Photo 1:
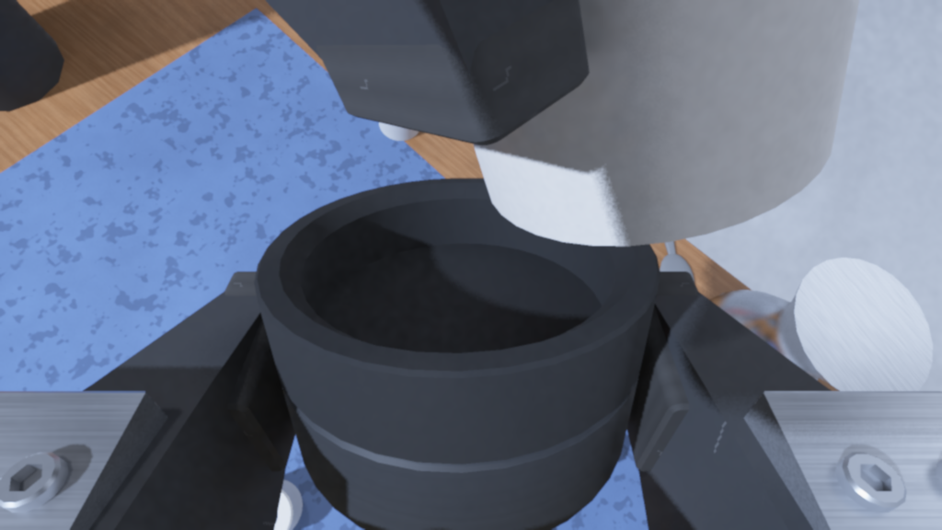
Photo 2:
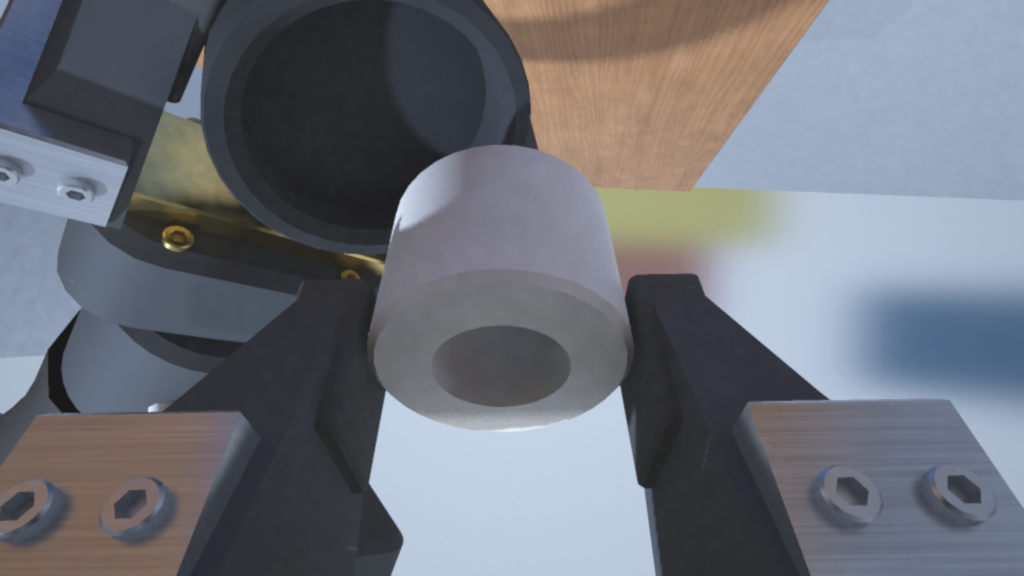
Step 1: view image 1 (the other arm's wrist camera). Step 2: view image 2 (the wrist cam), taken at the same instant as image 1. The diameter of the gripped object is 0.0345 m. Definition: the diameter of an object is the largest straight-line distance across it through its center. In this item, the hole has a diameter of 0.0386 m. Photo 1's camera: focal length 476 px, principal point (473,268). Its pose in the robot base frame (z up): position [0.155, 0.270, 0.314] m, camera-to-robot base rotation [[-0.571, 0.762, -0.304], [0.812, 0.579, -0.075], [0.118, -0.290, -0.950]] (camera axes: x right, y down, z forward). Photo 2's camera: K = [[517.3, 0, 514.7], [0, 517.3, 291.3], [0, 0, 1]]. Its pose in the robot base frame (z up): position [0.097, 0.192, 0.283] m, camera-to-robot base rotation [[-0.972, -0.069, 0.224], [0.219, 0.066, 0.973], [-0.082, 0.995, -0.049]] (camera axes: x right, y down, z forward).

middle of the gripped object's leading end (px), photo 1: (638,146)
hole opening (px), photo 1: (458,241)
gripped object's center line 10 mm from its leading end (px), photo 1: (630,53)
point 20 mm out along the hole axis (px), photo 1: (454,70)
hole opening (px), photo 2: (384,141)
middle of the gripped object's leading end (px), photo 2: (501,238)
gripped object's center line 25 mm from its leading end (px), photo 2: (501,363)
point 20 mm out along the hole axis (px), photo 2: (410,227)
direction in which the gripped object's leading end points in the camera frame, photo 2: [-0.01, -0.73, 0.69]
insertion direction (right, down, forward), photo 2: [-0.33, -0.73, 0.60]
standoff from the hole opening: 12.3 mm
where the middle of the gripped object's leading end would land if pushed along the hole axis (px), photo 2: (480,192)
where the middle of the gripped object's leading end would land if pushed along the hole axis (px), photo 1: (622,245)
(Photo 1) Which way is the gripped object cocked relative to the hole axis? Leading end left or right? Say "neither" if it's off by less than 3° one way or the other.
right
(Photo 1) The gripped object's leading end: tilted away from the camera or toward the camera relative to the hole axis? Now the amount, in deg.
away, 11°
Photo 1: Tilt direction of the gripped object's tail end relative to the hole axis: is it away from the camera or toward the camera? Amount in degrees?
toward, 11°
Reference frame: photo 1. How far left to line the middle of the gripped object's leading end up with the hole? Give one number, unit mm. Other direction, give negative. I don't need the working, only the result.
20.0
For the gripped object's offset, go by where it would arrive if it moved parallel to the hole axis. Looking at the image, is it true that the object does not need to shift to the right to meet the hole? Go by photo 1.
Yes
